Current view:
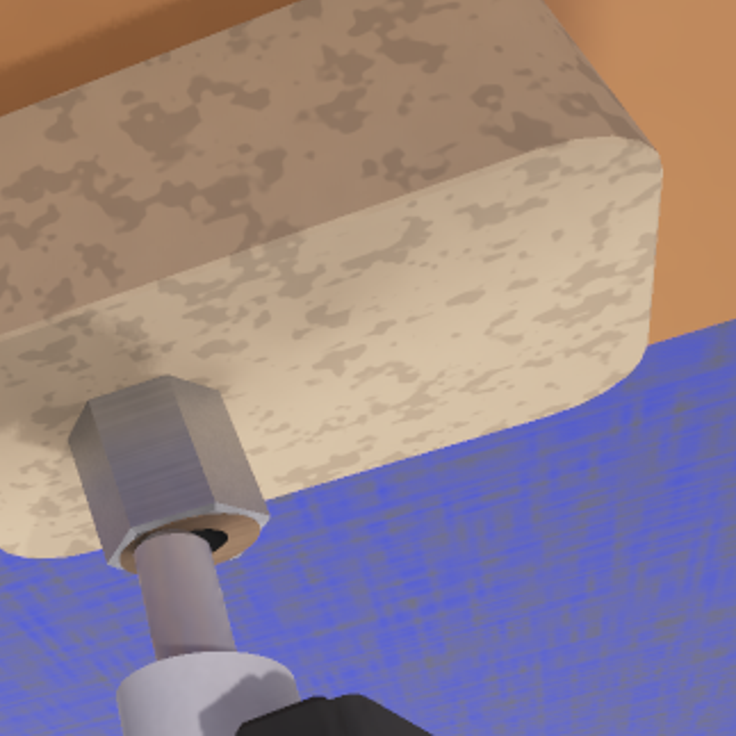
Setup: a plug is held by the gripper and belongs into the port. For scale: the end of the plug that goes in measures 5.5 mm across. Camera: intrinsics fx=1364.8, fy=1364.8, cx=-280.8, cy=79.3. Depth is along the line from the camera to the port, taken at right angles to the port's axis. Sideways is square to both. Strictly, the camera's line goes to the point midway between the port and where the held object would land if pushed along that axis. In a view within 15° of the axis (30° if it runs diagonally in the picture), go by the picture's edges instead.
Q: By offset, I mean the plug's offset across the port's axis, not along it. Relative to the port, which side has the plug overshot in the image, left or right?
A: Left

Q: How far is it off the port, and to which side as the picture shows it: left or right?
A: 1.3 mm to the left

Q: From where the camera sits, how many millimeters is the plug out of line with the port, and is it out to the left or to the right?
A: 1.3 mm, to the left

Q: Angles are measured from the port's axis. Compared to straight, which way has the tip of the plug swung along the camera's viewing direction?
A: Away from the camera

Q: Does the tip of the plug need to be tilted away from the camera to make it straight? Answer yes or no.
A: no

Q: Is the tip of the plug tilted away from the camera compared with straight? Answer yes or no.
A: yes

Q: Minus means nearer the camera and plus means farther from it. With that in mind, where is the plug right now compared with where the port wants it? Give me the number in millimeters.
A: -2.9 mm

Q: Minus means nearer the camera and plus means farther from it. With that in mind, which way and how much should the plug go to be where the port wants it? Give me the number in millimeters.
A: +2.9 mm

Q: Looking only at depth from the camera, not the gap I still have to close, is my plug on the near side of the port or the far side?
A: It's on the near side.

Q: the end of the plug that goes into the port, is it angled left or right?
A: right
